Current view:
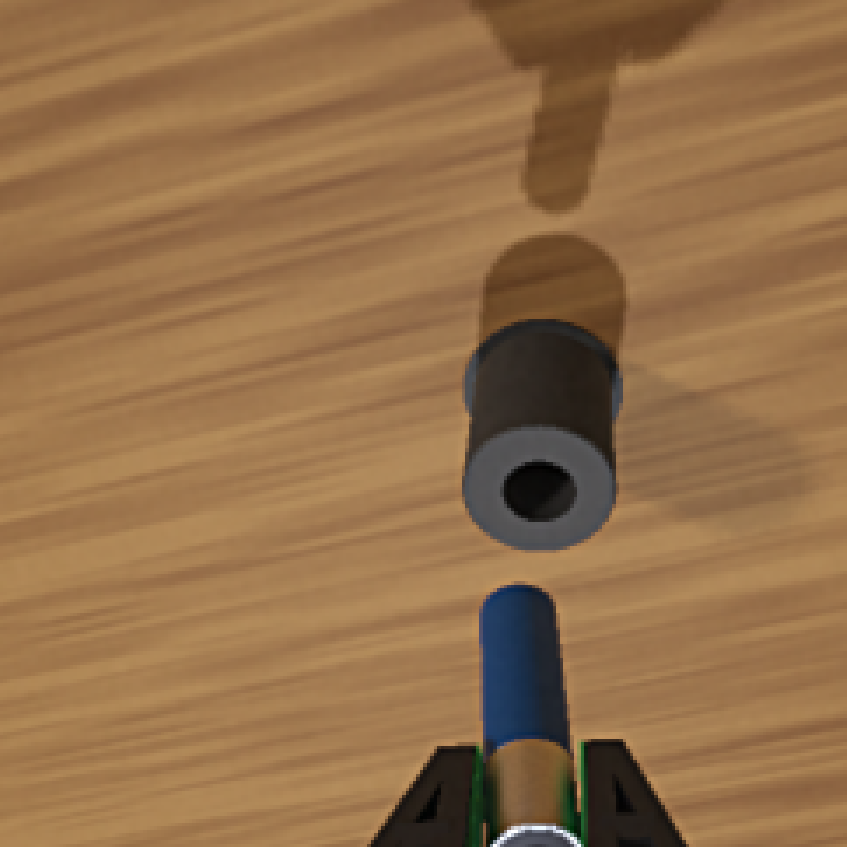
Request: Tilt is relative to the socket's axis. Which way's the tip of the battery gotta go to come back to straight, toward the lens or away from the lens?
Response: Toward

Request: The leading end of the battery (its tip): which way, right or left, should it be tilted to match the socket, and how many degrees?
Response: Right, 4.2°

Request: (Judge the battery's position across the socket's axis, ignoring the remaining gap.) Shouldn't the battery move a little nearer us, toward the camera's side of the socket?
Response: No

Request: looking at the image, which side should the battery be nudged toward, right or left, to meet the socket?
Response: right
